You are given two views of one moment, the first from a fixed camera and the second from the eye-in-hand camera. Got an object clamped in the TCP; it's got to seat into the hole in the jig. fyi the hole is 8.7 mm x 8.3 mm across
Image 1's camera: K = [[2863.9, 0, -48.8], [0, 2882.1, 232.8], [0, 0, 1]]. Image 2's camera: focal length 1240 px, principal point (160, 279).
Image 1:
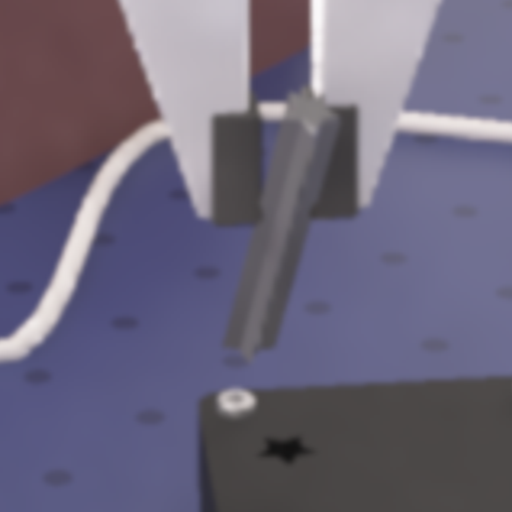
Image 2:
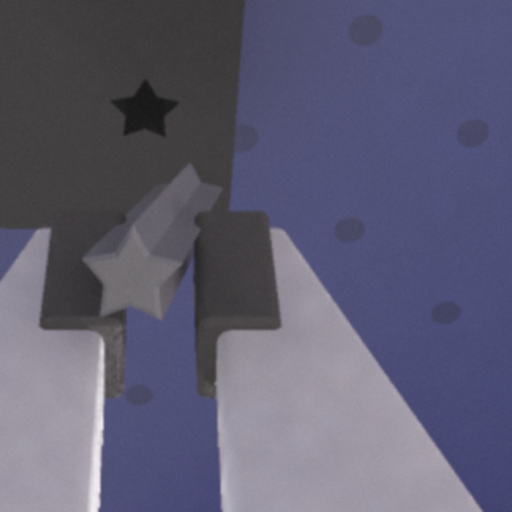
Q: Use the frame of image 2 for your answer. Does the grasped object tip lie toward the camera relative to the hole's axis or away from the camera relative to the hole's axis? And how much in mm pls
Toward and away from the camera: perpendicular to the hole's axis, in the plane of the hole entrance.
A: Away, 1.6 mm
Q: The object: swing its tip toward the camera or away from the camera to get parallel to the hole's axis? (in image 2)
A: Toward
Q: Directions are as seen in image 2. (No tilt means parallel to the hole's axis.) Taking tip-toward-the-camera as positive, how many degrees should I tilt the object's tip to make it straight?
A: 27 degrees
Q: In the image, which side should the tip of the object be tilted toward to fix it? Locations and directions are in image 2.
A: Left
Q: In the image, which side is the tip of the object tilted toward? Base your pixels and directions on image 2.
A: Right
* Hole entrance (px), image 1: (285, 449)
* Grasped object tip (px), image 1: (247, 342)
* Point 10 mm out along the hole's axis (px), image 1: (285, 387)
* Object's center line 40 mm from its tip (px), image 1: (297, 159)
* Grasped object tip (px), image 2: (189, 196)
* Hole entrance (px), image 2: (145, 111)
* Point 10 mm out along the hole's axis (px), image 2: (144, 153)
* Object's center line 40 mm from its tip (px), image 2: (147, 255)
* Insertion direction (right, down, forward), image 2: [0.00, -0.61, 0.79]
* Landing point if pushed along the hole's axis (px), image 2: (186, 122)
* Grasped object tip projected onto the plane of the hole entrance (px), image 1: (248, 446)
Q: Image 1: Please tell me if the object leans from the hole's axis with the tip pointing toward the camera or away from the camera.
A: Away
